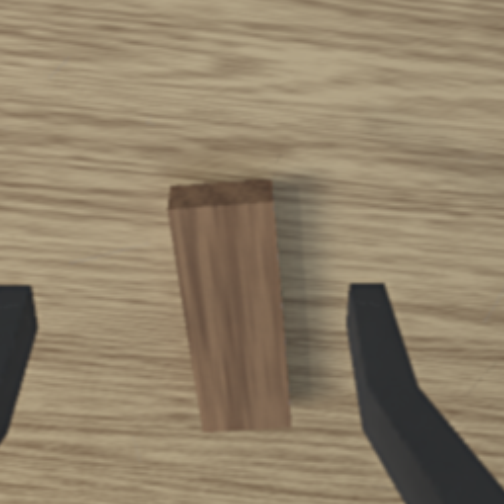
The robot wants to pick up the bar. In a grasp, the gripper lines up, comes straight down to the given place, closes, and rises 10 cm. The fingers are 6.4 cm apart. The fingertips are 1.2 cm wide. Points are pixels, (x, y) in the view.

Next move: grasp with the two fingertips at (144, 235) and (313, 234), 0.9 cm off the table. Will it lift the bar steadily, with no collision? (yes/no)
yes
